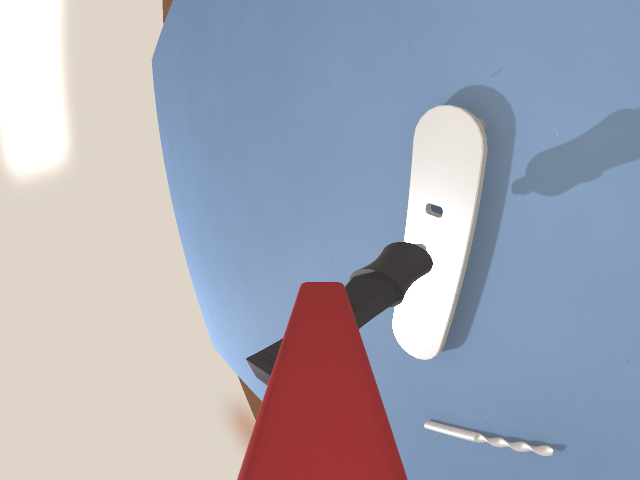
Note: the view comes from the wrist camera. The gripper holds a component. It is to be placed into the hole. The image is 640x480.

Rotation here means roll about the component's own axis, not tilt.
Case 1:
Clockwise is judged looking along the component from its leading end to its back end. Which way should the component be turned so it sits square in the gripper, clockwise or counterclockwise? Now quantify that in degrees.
18° counterclockwise
